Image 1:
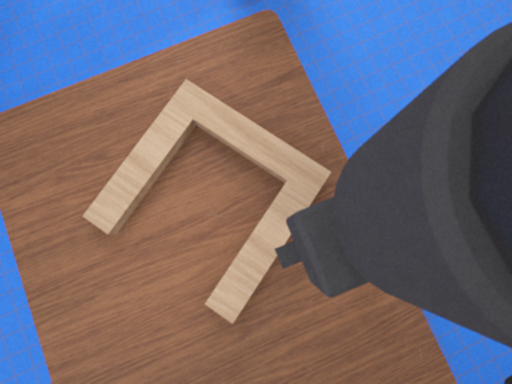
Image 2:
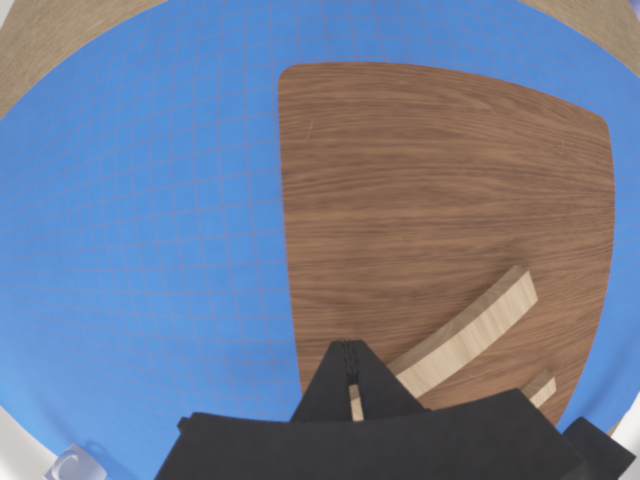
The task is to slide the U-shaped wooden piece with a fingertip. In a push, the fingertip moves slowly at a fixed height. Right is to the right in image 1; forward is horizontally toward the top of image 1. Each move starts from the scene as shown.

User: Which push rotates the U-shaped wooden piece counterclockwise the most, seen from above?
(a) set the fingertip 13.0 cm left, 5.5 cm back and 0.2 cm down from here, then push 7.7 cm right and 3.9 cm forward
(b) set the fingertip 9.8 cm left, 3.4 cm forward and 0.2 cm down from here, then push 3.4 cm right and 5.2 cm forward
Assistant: (a)
